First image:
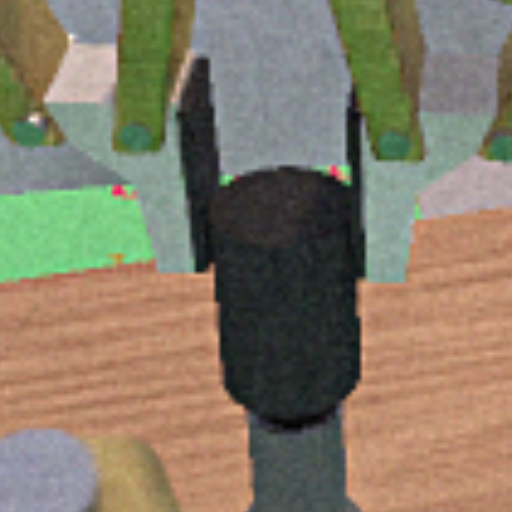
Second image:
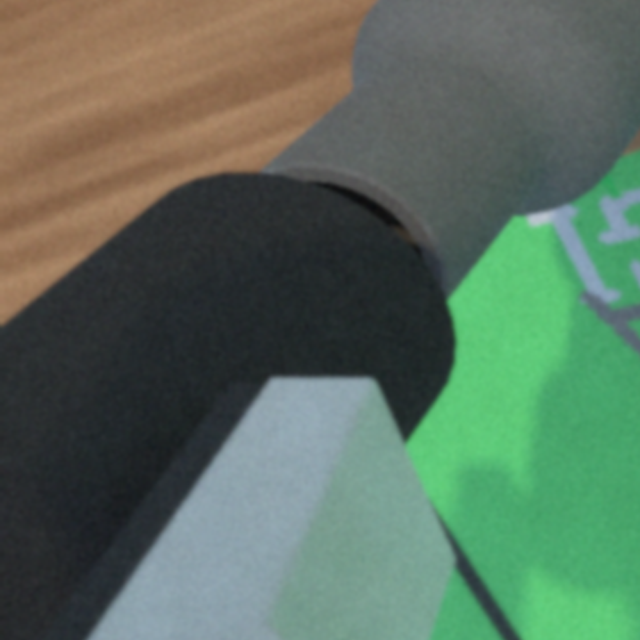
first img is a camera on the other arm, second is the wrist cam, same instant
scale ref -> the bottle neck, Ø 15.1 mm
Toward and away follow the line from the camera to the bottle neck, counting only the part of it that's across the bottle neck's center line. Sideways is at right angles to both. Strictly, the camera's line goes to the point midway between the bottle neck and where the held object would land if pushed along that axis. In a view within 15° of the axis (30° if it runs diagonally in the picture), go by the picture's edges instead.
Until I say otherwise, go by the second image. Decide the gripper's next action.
It's lined up and straight, so push it straight on.
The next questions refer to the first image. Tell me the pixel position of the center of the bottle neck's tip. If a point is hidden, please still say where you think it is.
(294, 402)
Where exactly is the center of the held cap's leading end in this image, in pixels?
(291, 373)
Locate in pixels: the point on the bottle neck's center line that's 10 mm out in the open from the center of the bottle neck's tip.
(291, 350)
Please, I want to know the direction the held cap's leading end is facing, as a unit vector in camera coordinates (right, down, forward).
[0.03, 0.90, 0.43]
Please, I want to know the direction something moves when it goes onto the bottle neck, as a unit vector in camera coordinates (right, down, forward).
[0.03, 0.90, 0.43]
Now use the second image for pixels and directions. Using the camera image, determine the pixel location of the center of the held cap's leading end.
(297, 309)
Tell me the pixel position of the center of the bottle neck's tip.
(337, 258)
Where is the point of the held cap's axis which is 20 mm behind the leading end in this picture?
(126, 492)
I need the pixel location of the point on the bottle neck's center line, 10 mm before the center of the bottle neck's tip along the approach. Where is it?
(266, 332)
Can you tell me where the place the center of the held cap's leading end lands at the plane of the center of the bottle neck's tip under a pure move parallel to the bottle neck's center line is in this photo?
(338, 265)
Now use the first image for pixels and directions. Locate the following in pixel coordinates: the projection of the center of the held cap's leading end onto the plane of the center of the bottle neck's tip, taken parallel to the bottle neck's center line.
(293, 404)
